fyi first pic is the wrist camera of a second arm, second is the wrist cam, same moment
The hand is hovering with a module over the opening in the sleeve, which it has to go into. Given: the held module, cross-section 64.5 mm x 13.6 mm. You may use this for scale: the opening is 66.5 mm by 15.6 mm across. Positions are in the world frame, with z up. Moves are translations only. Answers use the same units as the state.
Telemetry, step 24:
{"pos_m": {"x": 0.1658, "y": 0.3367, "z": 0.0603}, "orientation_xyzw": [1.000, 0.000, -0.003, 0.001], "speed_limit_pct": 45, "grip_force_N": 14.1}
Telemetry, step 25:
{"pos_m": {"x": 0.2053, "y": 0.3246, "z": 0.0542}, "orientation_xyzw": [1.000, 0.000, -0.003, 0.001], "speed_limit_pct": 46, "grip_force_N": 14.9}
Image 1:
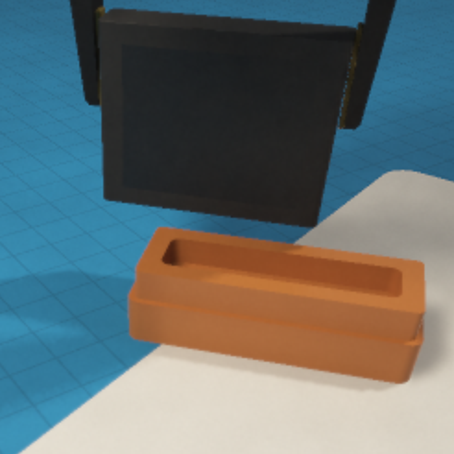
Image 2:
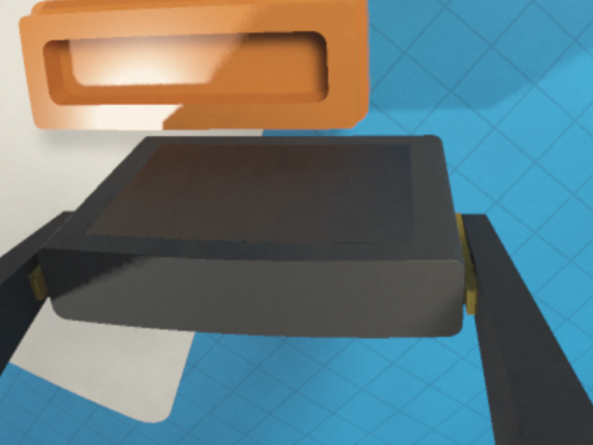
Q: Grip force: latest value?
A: 14.9 N
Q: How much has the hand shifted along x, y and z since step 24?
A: {"x": 0.0395, "y": -0.0121, "z": -0.0061}
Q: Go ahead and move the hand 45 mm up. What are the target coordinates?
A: {"x": 0.2053, "y": 0.3246, "z": 0.0992}
